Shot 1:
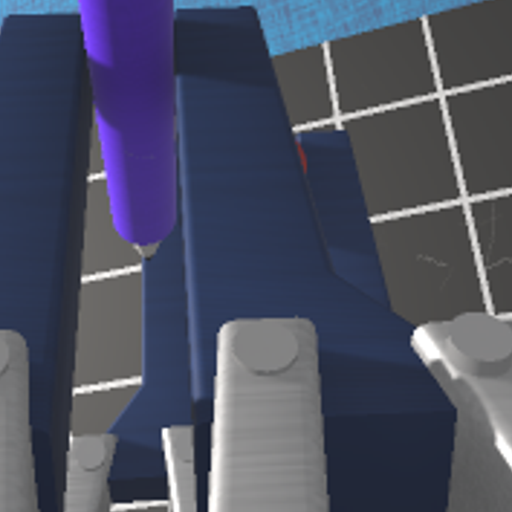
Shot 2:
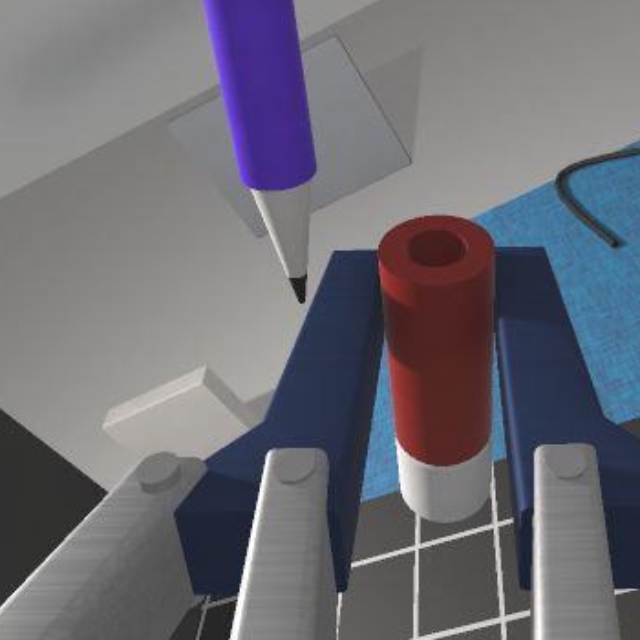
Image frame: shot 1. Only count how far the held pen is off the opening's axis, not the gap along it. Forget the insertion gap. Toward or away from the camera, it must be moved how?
Away from the camera

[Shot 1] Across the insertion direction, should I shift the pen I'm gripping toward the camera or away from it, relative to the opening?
I should shift it away from the camera.

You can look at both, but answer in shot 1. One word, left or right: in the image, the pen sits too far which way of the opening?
left

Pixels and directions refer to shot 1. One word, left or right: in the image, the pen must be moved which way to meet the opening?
right

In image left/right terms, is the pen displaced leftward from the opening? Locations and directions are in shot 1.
Yes
